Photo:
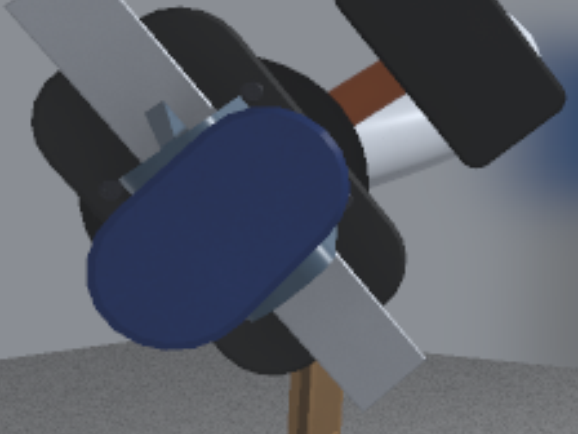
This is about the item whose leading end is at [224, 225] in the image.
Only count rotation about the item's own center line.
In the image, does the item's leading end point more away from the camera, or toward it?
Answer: Toward
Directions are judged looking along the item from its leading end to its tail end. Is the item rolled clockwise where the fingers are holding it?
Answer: No
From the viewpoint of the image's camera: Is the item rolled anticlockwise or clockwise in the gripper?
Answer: Anticlockwise
